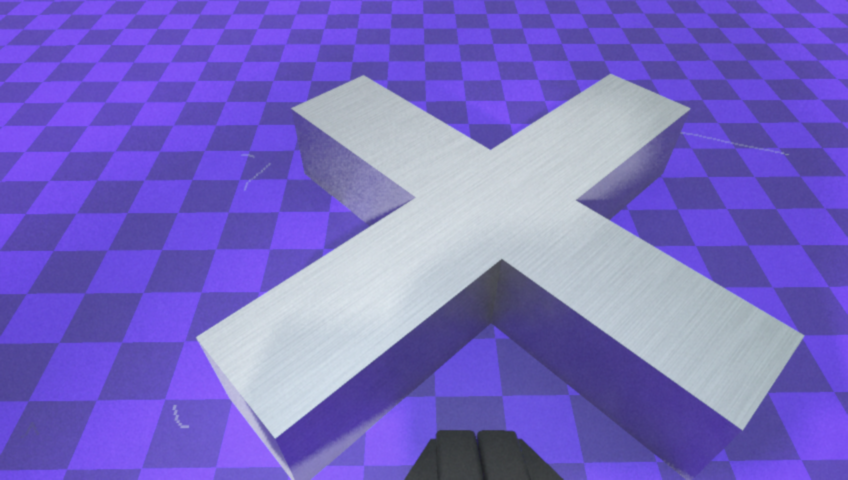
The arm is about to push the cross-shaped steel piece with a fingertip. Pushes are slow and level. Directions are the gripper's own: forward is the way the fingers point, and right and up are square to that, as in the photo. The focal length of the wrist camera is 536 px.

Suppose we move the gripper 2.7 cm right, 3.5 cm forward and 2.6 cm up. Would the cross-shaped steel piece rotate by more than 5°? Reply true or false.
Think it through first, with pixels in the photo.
The push goes from (475, 452) to (573, 272).
In the photo, it goes mostly up.
The center of mass is at (490, 234). Projected to the push's height, it's at (491, 226).
The push's line passes right of the center of mass.
Pushing up, right of the center of mass, turns it counterclockwise.
Answer: true

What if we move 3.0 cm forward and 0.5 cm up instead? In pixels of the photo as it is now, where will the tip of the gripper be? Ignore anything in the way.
(462, 364)

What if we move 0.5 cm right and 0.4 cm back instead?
(503, 466)
